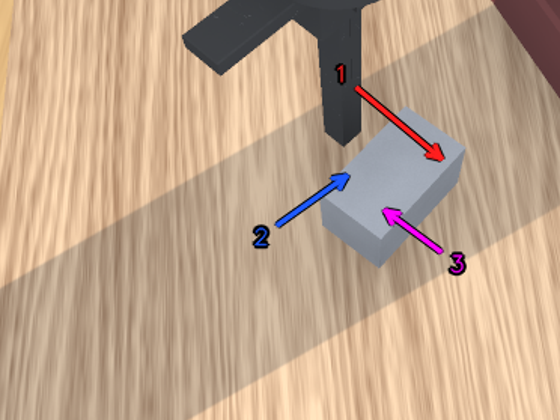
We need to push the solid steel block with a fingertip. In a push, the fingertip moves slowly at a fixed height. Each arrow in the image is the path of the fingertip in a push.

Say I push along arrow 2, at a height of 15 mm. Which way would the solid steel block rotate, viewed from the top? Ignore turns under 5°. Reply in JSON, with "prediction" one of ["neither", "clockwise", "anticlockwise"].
{"prediction": "neither"}
